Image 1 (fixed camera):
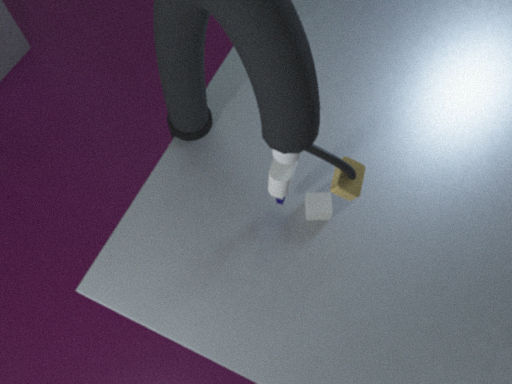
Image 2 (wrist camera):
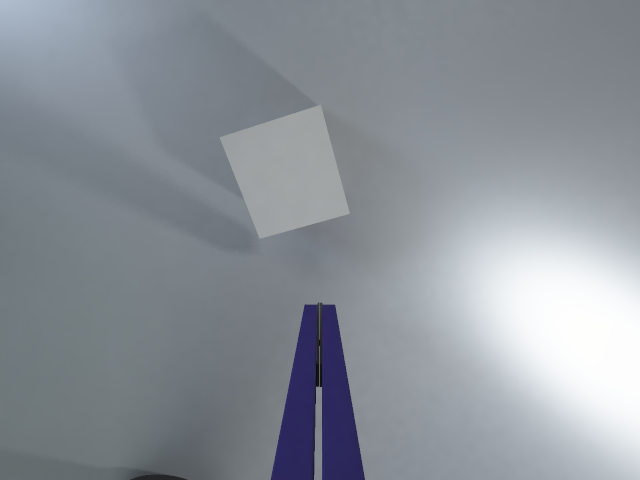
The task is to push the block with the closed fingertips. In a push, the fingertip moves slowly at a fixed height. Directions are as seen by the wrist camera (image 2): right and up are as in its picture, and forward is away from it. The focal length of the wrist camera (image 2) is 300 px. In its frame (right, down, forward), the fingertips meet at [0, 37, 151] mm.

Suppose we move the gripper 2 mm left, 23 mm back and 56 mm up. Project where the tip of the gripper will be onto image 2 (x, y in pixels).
[315, 194]

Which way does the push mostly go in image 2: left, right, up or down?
up

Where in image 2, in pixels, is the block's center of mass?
[291, 170]

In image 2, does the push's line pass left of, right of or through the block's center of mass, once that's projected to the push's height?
Right of it

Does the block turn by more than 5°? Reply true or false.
true
